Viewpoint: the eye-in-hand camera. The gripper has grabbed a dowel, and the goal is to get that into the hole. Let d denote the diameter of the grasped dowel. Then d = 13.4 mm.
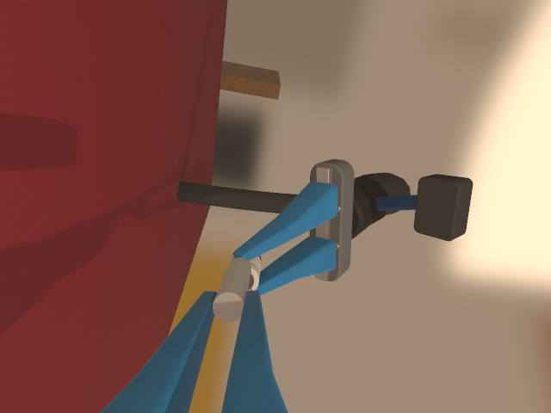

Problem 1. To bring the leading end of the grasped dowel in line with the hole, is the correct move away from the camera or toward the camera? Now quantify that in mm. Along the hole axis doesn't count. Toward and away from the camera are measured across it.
away, 8.1 mm

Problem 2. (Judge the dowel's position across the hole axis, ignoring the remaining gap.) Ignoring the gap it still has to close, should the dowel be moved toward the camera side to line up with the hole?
No

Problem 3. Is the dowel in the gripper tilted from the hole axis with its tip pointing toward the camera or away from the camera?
away

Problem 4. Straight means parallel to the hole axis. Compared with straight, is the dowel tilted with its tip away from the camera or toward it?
It's tilted with its tip away from the camera.

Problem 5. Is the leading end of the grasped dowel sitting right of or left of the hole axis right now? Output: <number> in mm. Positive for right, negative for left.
-2.9

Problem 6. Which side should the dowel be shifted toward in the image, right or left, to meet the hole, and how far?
Right, 2.9 mm

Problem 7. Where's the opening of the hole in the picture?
(241, 280)

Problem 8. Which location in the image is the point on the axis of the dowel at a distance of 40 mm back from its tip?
(231, 297)

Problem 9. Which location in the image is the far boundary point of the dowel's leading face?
(237, 279)

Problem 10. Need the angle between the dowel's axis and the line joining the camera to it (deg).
19.5°

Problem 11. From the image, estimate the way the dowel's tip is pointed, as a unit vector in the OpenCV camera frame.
[-0.02, -0.12, 0.99]

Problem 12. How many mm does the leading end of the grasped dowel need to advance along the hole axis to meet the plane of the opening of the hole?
1.2 mm

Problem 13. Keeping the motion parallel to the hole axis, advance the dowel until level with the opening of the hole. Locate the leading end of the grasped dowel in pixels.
(239, 267)
